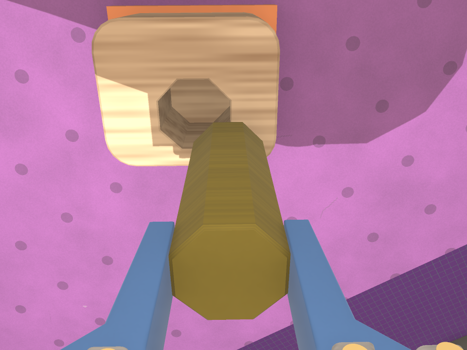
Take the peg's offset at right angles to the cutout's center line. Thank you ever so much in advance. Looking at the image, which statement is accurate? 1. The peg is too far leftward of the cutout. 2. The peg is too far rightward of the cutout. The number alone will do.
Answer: 2

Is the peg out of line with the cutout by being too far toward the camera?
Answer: No
